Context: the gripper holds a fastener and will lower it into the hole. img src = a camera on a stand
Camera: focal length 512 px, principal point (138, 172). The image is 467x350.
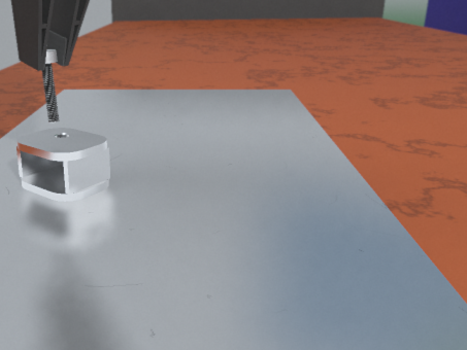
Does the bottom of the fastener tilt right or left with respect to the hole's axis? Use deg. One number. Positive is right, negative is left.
+3

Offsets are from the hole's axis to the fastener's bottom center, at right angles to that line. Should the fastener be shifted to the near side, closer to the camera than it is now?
No

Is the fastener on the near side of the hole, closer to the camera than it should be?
Yes

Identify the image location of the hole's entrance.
(62, 135)

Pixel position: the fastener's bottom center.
(53, 121)

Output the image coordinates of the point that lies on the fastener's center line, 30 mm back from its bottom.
(46, 62)

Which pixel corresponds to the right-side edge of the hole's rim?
(69, 135)

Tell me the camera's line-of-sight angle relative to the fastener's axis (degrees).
79°

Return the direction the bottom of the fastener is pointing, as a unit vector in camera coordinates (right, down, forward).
[0.08, 0.95, 0.30]

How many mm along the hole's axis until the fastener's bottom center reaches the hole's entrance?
8.9 mm

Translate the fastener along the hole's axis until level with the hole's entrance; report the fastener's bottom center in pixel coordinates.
(55, 138)
